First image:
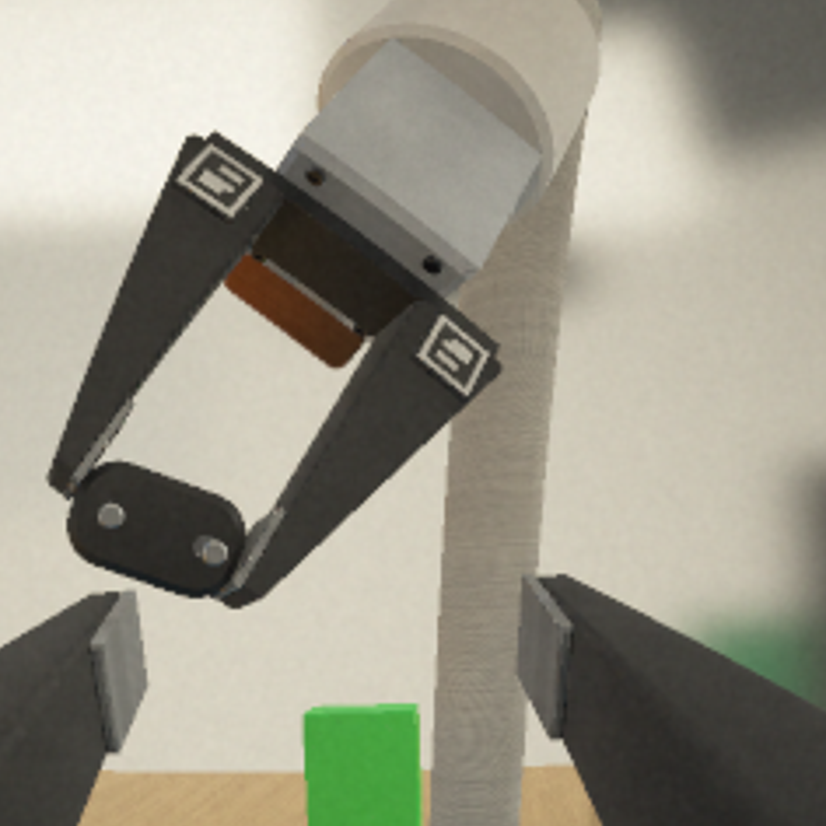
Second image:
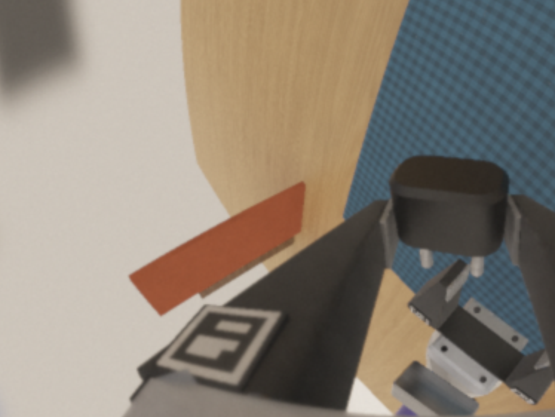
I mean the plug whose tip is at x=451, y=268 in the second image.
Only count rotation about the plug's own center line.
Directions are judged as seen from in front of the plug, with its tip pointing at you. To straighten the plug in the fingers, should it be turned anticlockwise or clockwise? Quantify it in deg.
Clockwise, 15°
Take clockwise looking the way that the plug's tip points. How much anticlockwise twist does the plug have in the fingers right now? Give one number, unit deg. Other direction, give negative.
-15
